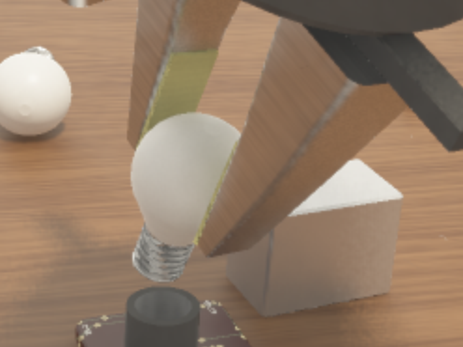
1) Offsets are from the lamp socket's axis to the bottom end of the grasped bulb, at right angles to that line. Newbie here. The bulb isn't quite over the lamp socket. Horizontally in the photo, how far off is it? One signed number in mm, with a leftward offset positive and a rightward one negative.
+2.1 mm

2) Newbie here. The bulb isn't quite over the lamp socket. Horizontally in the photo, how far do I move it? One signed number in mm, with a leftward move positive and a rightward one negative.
-2.1 mm

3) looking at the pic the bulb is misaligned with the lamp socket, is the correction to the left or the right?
to the right

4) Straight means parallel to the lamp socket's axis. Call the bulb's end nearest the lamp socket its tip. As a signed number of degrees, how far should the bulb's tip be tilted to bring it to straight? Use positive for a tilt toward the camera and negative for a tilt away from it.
+15°

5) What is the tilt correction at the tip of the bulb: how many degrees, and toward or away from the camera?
15° toward the camera

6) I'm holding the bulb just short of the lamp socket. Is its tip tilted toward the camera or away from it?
Away from the camera.

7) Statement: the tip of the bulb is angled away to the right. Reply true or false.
false

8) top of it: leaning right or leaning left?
right

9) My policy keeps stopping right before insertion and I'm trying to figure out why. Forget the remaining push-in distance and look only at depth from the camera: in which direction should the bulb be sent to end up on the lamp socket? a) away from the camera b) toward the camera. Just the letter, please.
b

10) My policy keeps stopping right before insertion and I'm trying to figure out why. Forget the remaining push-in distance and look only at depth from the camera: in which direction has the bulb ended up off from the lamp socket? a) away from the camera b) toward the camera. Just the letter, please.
a
